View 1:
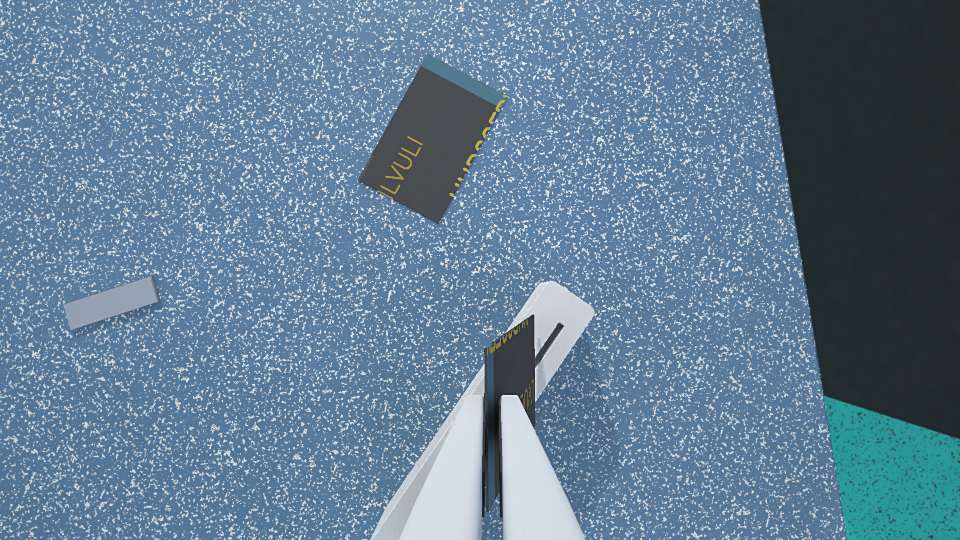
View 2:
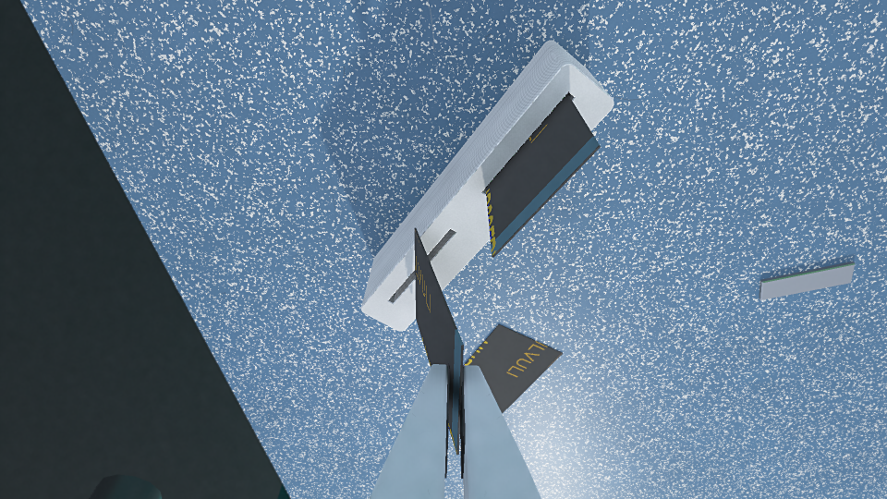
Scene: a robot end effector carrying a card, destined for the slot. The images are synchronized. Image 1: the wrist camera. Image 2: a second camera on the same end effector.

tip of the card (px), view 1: (534, 369)
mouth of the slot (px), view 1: (529, 371)
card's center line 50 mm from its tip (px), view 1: (511, 399)
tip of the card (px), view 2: (415, 275)
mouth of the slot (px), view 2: (420, 268)
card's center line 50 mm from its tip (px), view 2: (437, 339)
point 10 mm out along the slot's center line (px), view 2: (418, 280)
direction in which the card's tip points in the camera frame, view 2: [-0.25, -0.48, 0.84]
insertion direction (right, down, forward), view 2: [0.01, -0.56, 0.83]
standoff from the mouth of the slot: 4.0 mm
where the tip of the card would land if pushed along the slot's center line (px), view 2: (416, 270)
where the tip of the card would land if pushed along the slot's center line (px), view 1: (533, 368)
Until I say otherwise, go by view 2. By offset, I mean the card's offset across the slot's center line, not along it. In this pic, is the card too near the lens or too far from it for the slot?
Too far
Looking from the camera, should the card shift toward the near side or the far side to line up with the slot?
Near side
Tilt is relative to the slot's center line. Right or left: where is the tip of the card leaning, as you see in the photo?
left
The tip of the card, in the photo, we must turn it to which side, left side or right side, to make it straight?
right
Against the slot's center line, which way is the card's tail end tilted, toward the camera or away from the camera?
toward
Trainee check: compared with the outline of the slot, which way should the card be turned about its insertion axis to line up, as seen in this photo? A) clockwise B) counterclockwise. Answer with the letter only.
A
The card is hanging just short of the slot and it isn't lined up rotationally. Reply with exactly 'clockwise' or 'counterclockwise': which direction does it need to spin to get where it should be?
clockwise
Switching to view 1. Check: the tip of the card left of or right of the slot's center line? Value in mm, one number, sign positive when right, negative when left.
1.9
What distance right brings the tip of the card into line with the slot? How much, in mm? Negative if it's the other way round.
-1.9
